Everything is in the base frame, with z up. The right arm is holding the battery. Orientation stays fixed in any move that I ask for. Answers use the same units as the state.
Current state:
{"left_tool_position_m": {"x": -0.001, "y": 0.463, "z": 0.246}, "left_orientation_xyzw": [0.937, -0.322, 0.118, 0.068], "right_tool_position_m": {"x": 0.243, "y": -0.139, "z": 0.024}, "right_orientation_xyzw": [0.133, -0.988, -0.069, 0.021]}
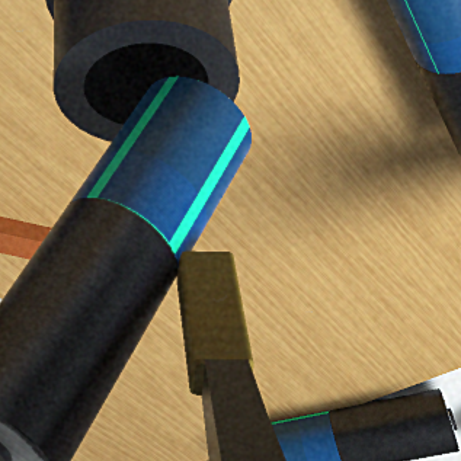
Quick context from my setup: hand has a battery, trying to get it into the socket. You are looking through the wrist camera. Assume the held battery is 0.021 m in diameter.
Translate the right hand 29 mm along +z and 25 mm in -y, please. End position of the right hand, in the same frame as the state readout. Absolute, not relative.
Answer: {"x": 0.243, "y": -0.164, "z": 0.053}
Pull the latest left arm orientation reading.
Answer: [0.937, -0.322, 0.118, 0.068]
